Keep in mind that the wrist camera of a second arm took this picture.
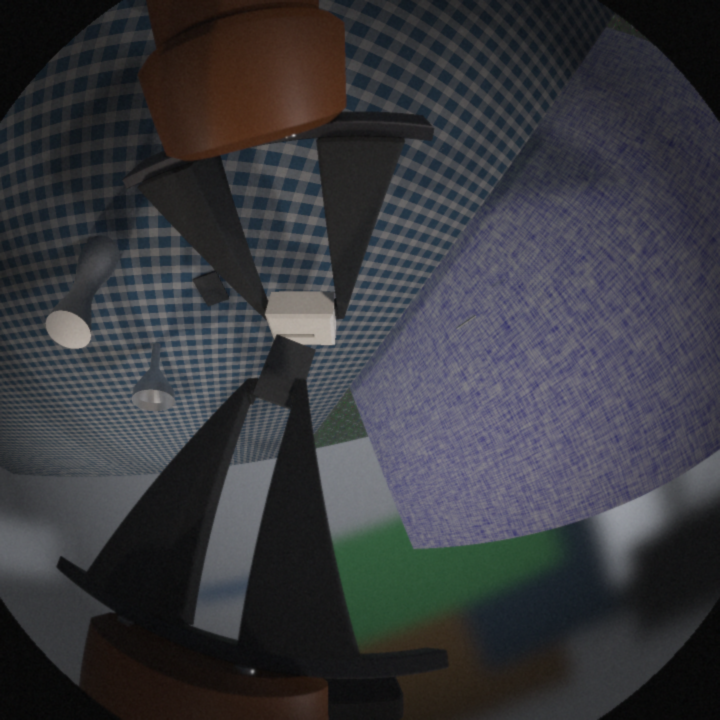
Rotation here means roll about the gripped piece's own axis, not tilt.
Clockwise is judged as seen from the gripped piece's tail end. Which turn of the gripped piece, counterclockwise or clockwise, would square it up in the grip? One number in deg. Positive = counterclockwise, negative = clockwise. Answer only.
23
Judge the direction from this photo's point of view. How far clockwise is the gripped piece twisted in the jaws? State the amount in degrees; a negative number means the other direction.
23
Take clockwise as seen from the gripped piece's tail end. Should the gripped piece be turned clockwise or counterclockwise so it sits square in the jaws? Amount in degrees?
Counterclockwise, 23°
